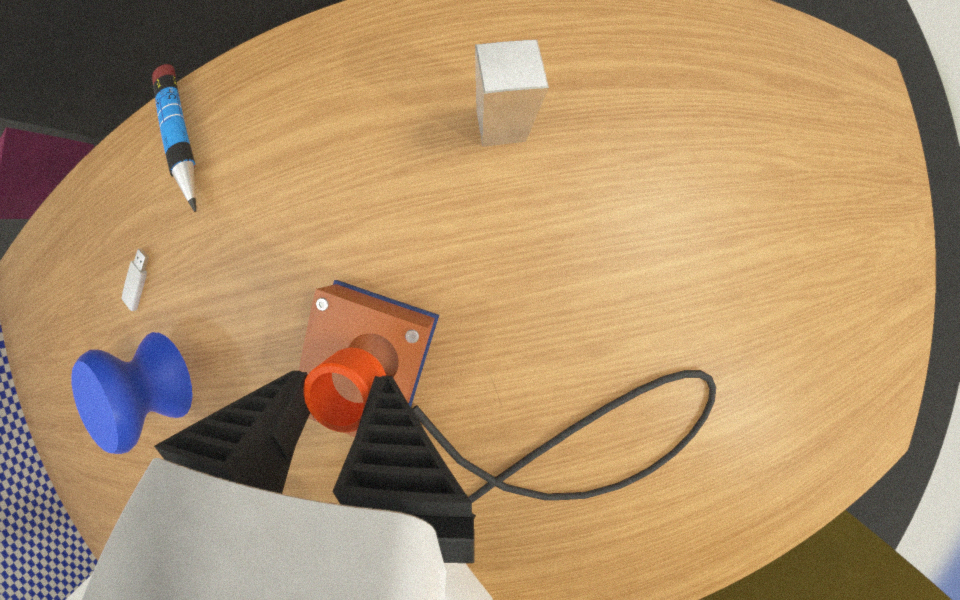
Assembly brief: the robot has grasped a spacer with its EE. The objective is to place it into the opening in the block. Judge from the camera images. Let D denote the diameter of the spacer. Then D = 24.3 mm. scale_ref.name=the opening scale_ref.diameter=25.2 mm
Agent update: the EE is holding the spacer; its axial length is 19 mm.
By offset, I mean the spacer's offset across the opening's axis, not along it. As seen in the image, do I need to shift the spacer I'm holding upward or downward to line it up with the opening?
downward
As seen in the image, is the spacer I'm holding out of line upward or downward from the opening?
upward
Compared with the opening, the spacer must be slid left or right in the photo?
Left
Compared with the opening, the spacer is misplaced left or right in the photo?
Right
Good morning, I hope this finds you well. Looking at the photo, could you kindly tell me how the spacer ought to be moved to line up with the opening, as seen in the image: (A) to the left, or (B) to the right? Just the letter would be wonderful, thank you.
A
